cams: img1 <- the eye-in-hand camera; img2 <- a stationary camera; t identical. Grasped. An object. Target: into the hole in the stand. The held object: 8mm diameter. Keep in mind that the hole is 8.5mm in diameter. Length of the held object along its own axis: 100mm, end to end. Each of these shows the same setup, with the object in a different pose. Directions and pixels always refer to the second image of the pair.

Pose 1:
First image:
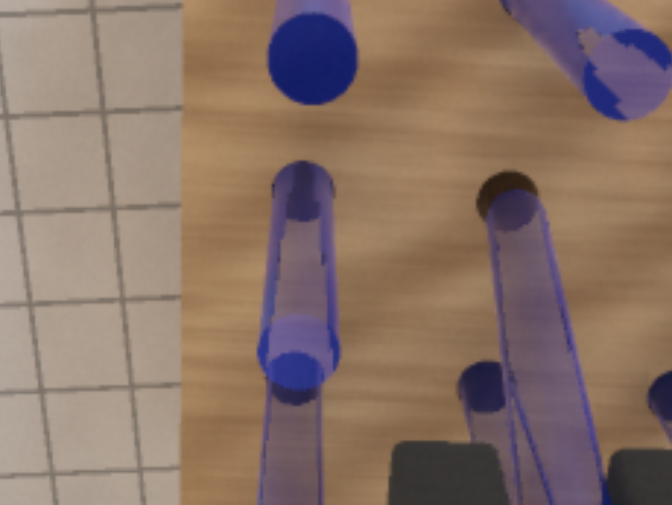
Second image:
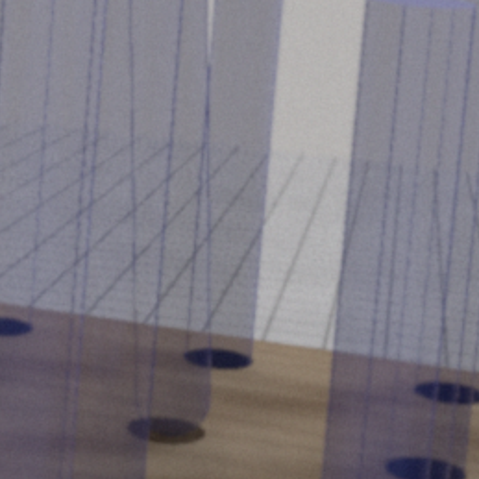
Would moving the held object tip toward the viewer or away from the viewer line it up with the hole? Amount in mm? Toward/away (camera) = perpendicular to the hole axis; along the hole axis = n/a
away, 1 mm

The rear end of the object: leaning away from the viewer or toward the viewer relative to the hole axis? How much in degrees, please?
toward, 2.5 degrees
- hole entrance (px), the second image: (165,430)

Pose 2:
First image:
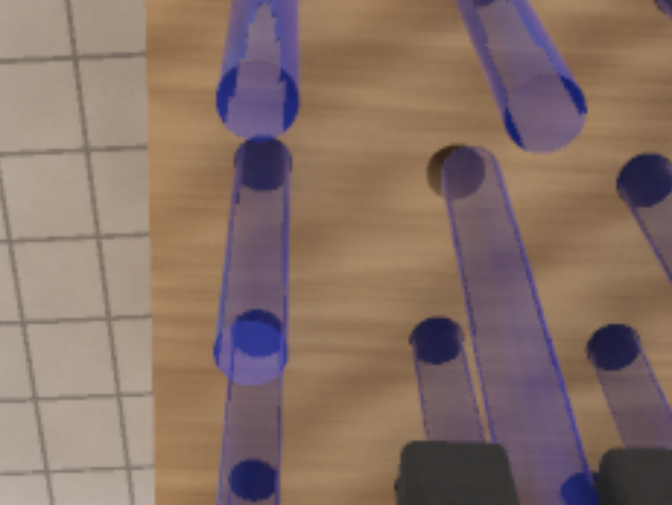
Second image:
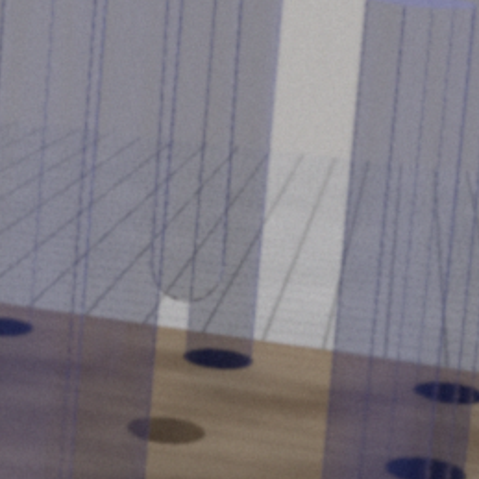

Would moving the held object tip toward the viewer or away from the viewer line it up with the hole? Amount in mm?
toward, 6 mm

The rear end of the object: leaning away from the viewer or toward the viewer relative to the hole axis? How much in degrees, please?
toward, 1.9 degrees
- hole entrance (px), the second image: (165,430)

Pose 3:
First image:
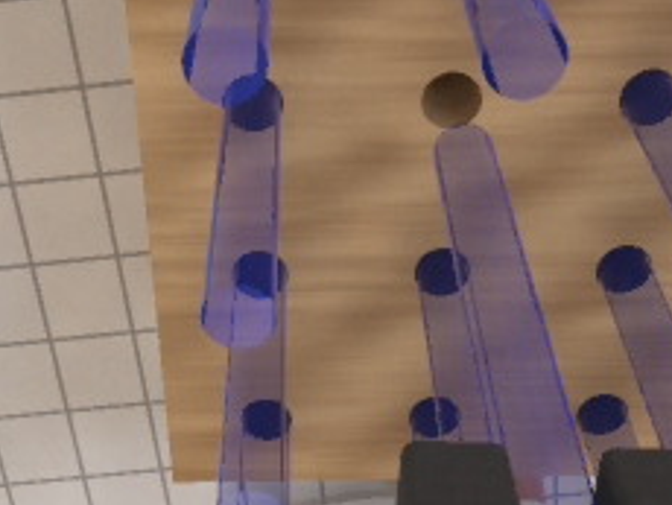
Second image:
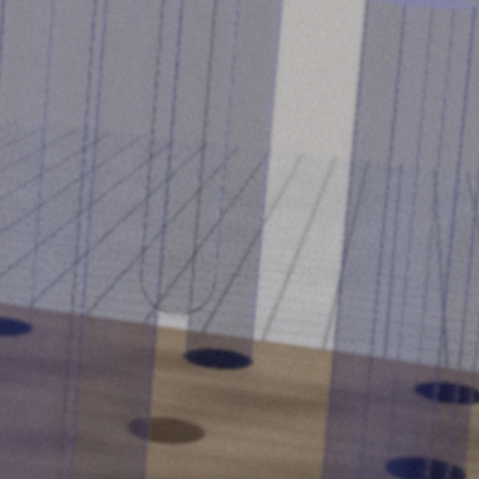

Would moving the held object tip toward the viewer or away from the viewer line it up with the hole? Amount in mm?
0 mm

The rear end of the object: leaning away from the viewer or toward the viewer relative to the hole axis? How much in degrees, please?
0.0 degrees
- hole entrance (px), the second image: (165,430)

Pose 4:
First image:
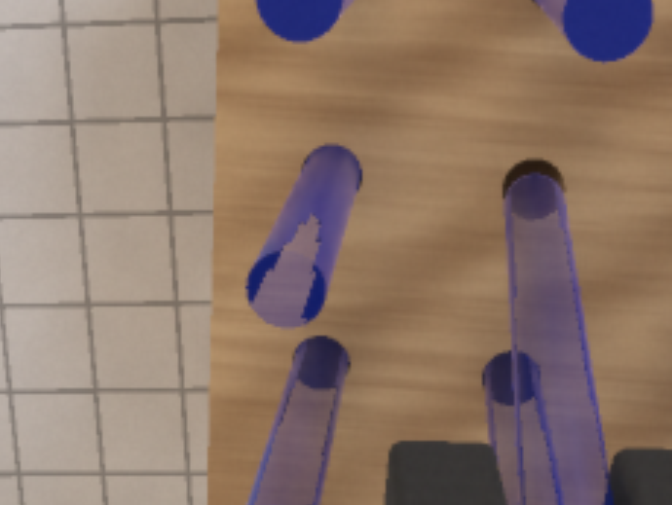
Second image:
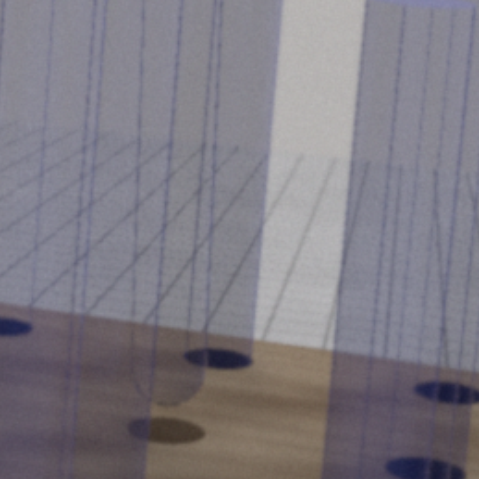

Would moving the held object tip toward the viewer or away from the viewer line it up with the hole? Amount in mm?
0 mm

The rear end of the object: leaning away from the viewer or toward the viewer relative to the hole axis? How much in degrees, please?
toward, 8.6 degrees
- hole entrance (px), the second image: (165,430)

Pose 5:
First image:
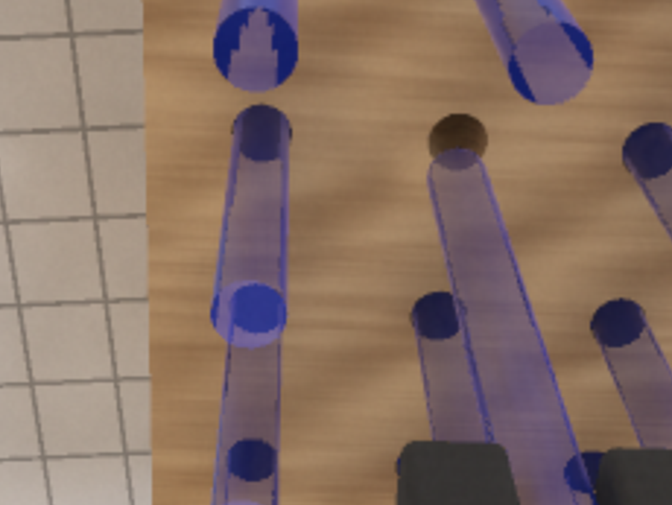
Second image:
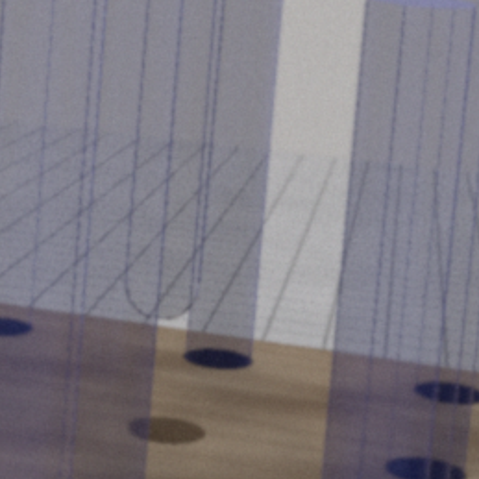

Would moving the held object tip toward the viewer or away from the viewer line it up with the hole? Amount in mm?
toward, 1 mm

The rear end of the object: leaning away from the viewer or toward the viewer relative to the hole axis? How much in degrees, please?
toward, 2.1 degrees
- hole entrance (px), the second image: (165,430)

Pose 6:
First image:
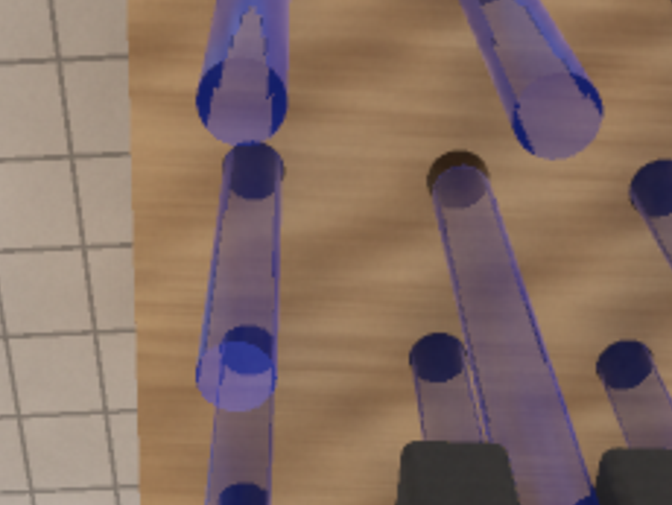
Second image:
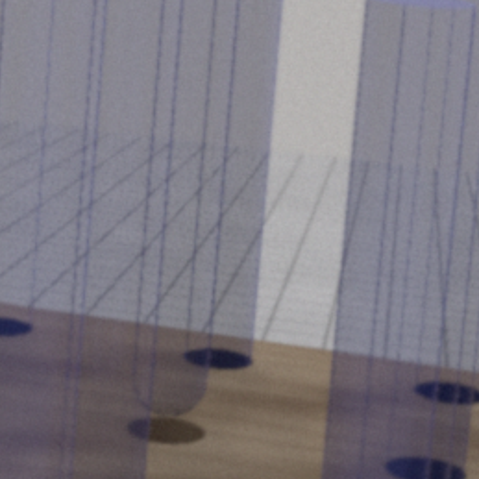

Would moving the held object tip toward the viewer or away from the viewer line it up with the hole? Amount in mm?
0 mm

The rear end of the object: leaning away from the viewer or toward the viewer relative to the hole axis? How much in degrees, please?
0.0 degrees
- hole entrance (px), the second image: (165,430)
